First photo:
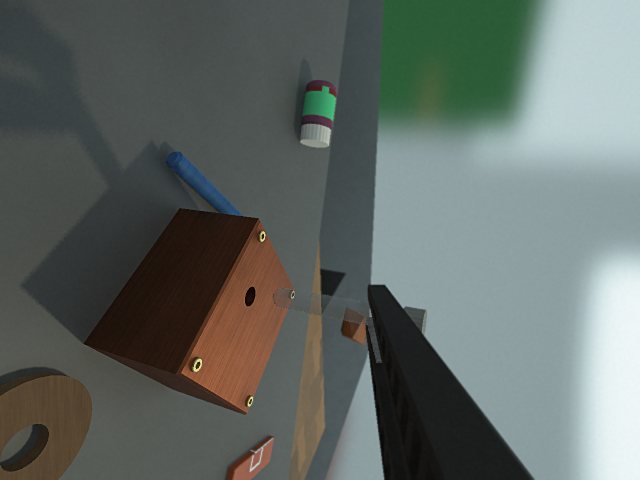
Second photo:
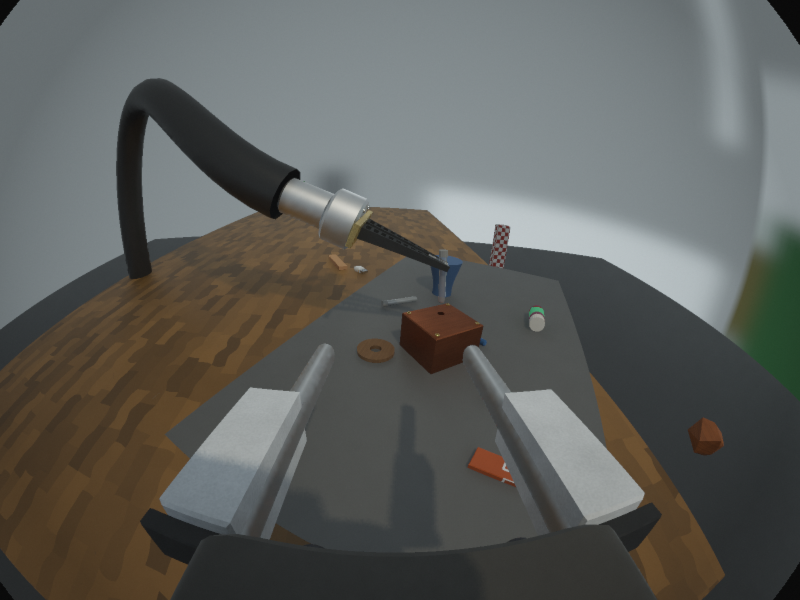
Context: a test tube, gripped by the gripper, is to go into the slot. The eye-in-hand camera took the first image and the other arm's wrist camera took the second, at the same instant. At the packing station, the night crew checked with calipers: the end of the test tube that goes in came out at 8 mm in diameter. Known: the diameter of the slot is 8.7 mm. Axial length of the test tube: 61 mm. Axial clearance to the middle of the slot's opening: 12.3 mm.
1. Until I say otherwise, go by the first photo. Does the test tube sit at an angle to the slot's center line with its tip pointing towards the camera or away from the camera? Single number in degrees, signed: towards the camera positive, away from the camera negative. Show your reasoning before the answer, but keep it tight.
If it were straight, the test tube would be seen about 65° from end-on
It's seen about 59° from end-on
Its tail end leans 65 - 59 = 6° towards the camera, so its tip points away from the camera
Final answer: -6
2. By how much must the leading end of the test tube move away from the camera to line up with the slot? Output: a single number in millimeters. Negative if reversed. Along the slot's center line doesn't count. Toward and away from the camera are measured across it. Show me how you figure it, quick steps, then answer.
The first photo: tip at (274, 296), slot at (250, 296)
The second photo: tip at (441, 302), slot at (440, 313)
Let g be the gap along the axis, d the offset away from the first photo's camera, and s the offset downward in the first photo
s ≈ -2.3 mm
In the first photo it looks 9.6 mm out along the axis: 0.88 g + 0.48 d = 9.6
In the second photo it looks -1.3 mm across the axis (right is positive): 0.91 d - 0.42 s = -1.3
Solving: g = 12.3 mm, d = -2.5 mm
Final answer: 2.5
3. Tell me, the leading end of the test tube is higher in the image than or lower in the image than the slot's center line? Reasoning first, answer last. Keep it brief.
Tip at (274, 296), slot at (250, 296)
Gap along the axis ≈ 12.3 mm
Pushed straight in, it lands at (248, 290)
Its miss has a component of 5.4 px up in the image
Scale that way ≈ 2.35 px/mm
Offset = 5.4 / 2.35 = 2.3 mm
Final answer: higher
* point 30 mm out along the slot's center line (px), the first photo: (314, 310)
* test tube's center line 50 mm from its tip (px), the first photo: (392, 318)
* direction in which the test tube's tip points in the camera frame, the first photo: [-0.90, -0.09, 0.42]
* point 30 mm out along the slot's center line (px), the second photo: (444, 289)
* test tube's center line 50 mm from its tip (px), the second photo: (443, 260)
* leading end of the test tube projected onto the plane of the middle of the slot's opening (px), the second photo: (440, 312)
